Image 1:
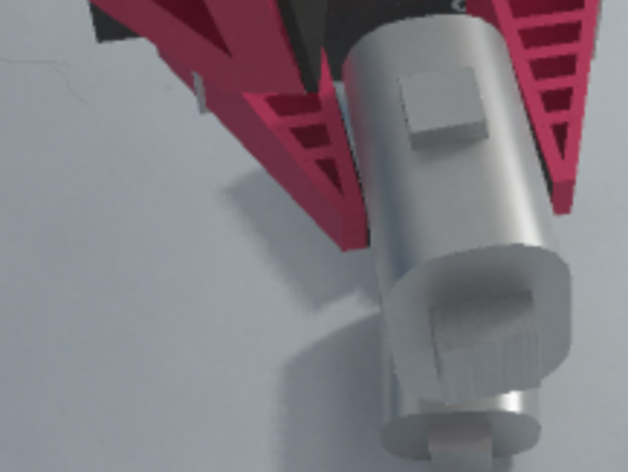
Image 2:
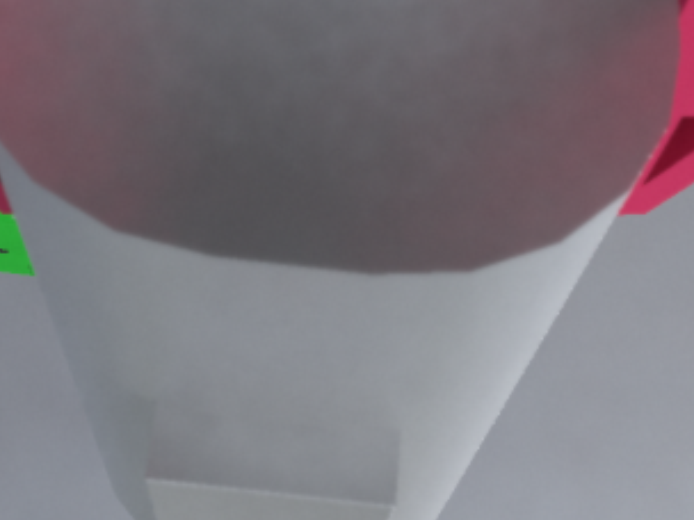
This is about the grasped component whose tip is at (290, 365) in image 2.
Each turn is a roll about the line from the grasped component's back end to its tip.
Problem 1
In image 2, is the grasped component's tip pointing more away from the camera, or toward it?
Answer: away
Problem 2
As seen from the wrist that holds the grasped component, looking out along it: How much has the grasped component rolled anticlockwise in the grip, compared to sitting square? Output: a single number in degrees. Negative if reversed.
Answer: -5
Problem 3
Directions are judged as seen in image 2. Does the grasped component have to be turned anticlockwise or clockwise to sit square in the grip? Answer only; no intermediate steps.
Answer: anticlockwise
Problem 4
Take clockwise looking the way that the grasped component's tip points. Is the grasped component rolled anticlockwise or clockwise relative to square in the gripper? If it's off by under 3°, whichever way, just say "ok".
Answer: clockwise
